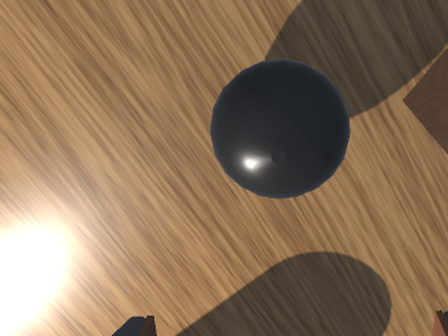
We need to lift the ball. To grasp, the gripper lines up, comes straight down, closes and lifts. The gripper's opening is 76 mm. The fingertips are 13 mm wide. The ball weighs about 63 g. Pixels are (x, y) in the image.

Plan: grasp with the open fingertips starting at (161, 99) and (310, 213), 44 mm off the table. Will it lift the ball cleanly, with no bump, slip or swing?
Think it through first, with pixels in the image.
Way in: clear.
The fingers overlap it by 13 mm from their tips.
They meet a corner or a slope.
That's too steep for friction to hold.
Answer: No.
